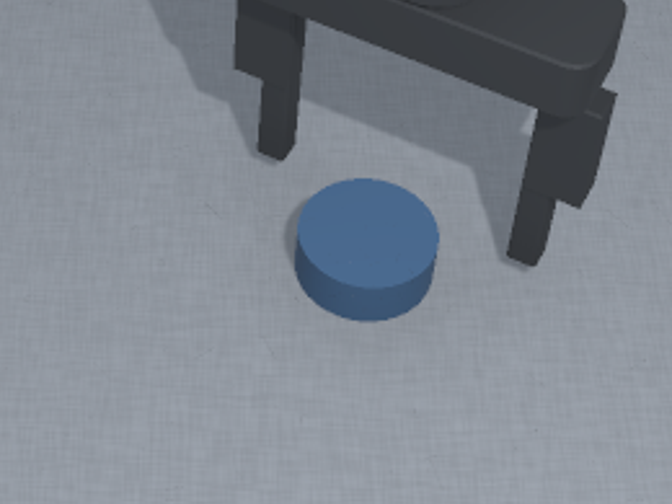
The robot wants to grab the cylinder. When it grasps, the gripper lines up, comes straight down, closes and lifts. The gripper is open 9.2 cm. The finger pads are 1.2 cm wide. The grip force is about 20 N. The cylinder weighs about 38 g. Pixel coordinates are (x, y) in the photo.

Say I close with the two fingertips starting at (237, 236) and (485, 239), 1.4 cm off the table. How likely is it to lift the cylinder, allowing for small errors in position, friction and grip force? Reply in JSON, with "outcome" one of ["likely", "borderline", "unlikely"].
{"outcome": "likely"}
